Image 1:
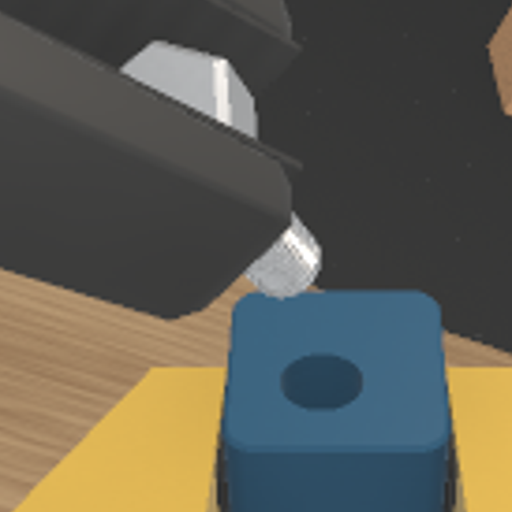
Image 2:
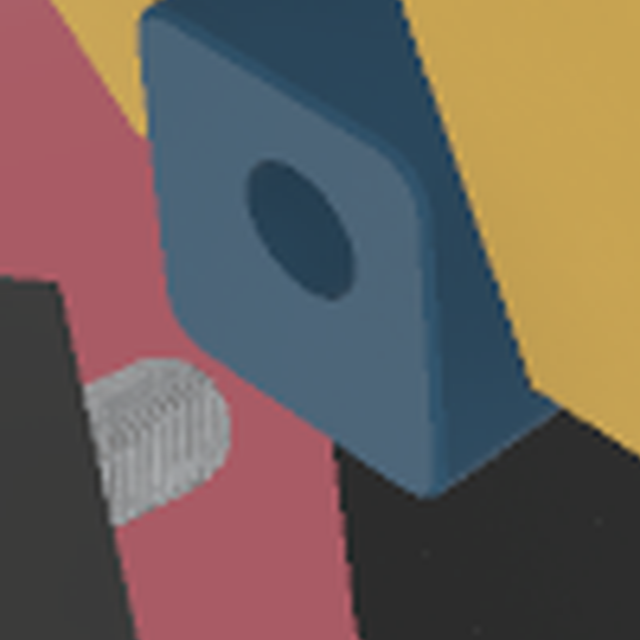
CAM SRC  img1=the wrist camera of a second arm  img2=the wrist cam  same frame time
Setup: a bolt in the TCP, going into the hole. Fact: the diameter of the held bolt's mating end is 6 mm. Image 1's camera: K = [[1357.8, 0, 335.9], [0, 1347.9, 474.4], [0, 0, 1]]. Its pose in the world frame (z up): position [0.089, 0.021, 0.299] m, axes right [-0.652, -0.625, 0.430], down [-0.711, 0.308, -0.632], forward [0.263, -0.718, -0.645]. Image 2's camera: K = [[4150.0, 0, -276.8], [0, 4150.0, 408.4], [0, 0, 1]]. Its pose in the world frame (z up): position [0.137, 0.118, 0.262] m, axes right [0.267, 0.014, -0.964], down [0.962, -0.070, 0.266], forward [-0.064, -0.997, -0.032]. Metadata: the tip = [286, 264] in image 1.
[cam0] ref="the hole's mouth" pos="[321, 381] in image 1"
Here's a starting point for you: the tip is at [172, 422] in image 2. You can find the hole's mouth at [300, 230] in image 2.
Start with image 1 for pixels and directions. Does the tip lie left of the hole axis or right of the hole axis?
left

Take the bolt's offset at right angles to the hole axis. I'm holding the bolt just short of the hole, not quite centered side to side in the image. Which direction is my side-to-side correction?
Rightward.

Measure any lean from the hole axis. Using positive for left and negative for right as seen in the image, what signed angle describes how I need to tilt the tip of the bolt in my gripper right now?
18°

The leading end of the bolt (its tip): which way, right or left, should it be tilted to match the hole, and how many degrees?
Left, 18°

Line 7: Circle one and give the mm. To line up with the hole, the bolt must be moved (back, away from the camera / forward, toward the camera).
Forward, toward the camera, 2.7 mm

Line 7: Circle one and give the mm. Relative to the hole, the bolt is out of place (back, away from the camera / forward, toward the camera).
Back, away from the camera, 2.7 mm

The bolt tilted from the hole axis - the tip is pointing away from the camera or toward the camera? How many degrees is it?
away, 28°

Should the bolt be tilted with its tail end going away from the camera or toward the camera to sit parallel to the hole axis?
away
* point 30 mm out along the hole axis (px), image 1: [318, 56]
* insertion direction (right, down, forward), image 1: [0.00, 0.69, 0.73]
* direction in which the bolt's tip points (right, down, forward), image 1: [0.29, 0.24, 0.93]
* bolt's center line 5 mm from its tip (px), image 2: [115, 449]
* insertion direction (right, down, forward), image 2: [0.79, -0.50, 0.36]
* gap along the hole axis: 10.2 mm
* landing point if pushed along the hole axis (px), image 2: [347, 303]
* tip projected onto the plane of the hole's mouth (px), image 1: [289, 360]
